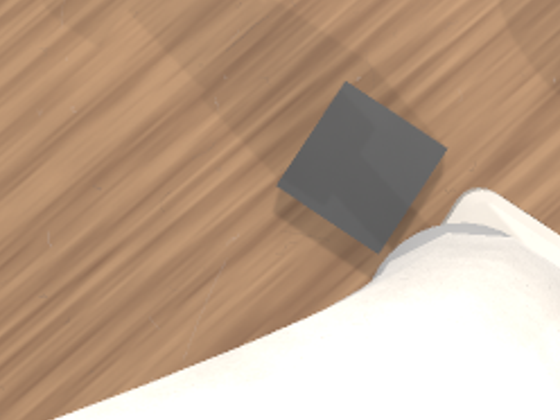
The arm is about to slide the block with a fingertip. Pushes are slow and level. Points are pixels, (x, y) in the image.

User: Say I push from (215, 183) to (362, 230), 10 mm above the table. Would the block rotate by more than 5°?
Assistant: Yes.
